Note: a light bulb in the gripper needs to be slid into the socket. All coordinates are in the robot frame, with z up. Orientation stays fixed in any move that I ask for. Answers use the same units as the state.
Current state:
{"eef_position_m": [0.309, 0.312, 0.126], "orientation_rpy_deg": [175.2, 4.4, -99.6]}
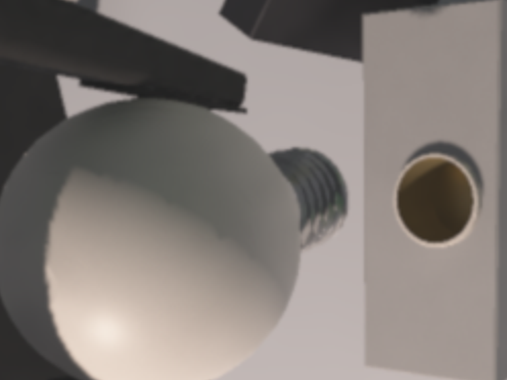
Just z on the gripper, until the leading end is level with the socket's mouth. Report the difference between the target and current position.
[0.000, 0.000, -0.054]

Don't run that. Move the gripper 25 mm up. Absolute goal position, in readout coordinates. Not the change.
[0.309, 0.312, 0.151]
